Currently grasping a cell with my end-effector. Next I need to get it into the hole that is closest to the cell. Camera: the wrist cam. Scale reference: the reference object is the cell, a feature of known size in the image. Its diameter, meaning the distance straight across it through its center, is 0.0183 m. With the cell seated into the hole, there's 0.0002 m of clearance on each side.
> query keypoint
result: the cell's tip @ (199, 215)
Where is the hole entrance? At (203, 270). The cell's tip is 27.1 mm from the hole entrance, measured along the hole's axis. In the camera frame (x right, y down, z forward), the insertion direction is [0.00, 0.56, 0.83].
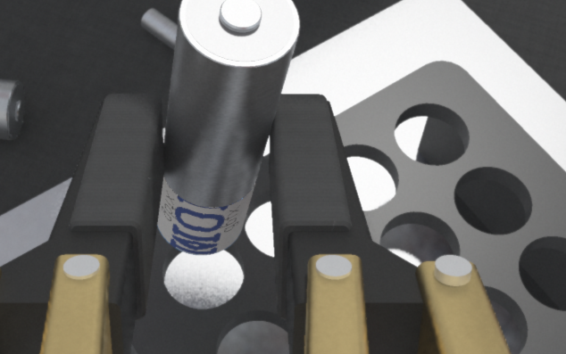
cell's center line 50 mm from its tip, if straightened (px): (191, 72)
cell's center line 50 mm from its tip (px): (228, 75)
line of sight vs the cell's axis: 28°
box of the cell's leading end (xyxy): [155, 177, 243, 256]
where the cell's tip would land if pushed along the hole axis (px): (203, 270)
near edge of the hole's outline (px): (205, 308)

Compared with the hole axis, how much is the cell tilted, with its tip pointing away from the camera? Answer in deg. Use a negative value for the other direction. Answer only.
+1
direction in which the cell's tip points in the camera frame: [-0.12, 0.55, 0.83]

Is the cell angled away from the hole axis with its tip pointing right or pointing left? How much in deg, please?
left, 7°
